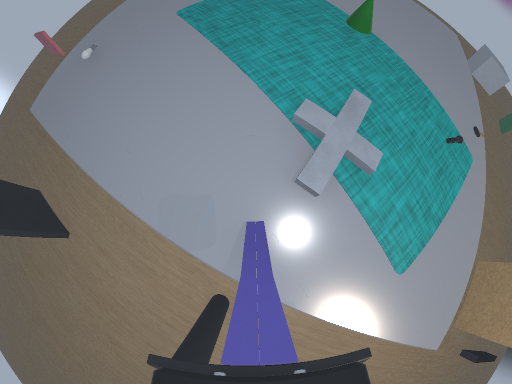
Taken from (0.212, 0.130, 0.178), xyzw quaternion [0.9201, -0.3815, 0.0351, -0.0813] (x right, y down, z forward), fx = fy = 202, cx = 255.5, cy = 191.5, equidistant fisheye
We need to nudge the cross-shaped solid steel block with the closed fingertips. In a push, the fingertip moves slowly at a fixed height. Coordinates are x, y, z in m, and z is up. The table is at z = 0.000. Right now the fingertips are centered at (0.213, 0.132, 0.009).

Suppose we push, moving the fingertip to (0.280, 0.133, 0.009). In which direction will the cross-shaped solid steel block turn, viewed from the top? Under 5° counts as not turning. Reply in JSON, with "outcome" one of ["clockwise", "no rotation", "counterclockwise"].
{"outcome": "no rotation"}
